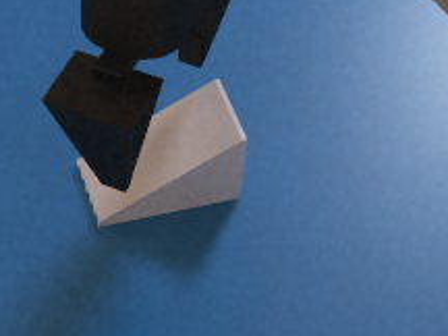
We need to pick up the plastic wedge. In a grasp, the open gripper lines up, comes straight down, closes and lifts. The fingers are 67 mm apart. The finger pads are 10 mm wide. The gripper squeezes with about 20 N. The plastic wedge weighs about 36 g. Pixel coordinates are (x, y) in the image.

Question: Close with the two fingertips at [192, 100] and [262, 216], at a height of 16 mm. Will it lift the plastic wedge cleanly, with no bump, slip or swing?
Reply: Yes
